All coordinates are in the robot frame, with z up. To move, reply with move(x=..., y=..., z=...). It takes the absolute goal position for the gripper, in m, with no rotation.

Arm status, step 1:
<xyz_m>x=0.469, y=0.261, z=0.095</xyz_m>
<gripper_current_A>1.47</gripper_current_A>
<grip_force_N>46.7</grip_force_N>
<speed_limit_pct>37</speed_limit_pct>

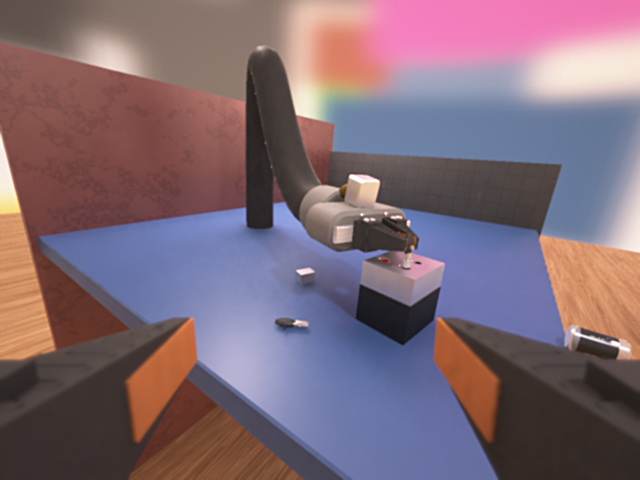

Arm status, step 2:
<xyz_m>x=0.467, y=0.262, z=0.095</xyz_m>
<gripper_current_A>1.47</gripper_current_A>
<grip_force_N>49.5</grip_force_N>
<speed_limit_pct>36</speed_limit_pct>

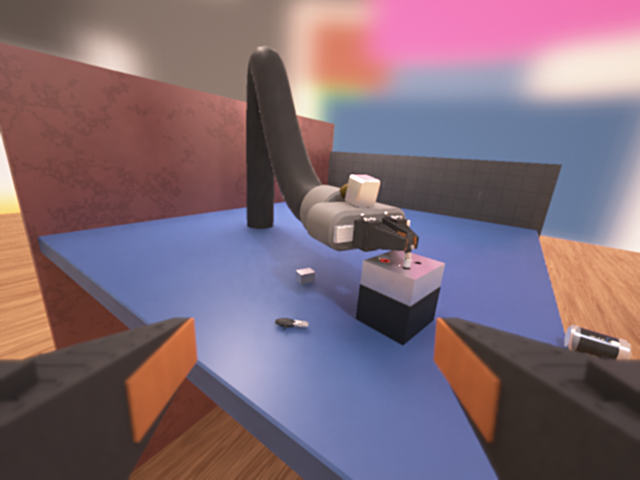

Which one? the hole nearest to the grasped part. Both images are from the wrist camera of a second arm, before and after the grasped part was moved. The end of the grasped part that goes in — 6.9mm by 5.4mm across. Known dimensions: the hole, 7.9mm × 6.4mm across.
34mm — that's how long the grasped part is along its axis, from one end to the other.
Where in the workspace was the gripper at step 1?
x=0.469, y=0.261, z=0.095
